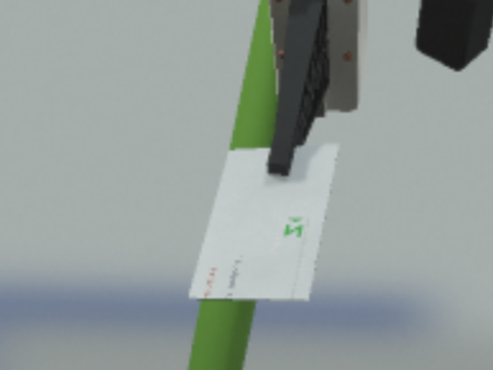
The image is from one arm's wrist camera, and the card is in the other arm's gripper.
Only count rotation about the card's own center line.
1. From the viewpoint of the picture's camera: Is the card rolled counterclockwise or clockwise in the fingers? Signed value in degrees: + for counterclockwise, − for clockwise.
8.8
